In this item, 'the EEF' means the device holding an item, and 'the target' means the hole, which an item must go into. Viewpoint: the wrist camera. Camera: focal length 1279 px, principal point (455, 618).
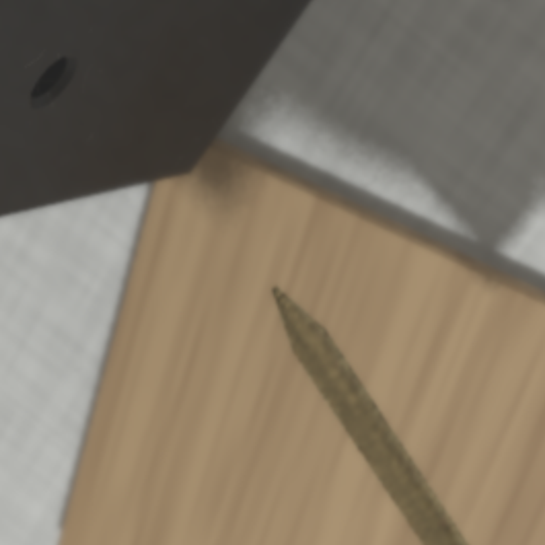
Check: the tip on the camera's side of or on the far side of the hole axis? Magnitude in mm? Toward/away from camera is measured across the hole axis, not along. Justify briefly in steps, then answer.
Tip at (273, 287), hole at (53, 81)
Gap along the axis ≈ 24.6 mm
Pushed straight in, it lands at (51, 78)
Its miss has a component of 3.7 px towards the camera
Scale that way ≈ 4.8 px/mm
Offset = 3.7 / 4.8 = 0.8 mm
So: camera's side, 0.8 mm

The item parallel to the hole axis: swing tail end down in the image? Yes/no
no

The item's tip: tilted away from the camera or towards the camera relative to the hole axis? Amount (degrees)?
towards, 5°

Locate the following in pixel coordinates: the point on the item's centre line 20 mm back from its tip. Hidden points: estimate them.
(404, 483)

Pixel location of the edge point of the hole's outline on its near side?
(45, 74)

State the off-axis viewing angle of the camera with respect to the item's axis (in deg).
86°

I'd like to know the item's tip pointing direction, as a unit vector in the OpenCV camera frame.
[-0.55, -0.81, -0.21]
